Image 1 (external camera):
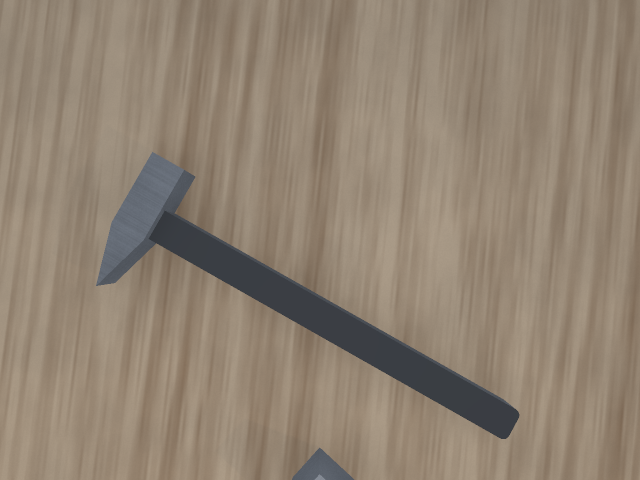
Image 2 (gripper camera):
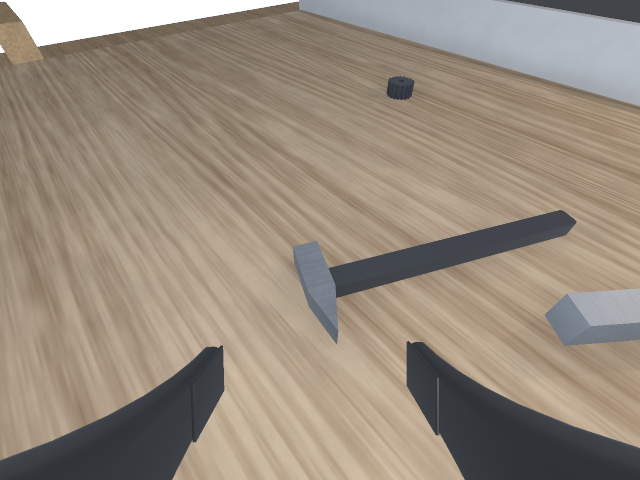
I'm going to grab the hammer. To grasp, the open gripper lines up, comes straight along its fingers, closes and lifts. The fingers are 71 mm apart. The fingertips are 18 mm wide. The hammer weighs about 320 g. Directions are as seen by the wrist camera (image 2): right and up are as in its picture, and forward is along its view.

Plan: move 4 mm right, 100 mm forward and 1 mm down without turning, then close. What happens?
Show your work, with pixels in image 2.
Open fingertips: (273, 311) and (373, 309)
Their height above the table: 32 mm
Way in: clear.
Between the pads: nothing. They close 5 mm to the side of it.
Answer: The fingers miss it, and close on air.
